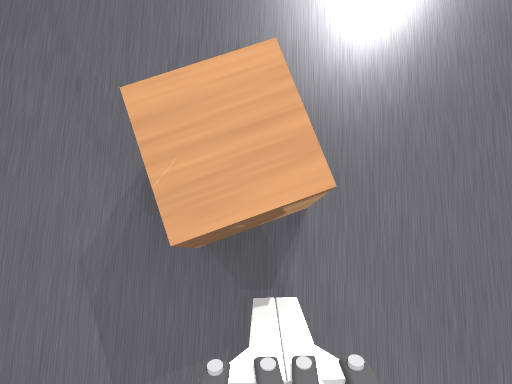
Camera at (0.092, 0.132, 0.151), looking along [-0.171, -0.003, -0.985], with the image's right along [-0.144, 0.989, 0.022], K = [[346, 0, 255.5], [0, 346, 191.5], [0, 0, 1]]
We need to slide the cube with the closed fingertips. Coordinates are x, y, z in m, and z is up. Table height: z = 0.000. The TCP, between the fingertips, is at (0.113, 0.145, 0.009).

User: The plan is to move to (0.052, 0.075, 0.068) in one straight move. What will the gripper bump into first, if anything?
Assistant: The cube

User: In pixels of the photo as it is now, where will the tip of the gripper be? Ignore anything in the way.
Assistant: (51, 59)
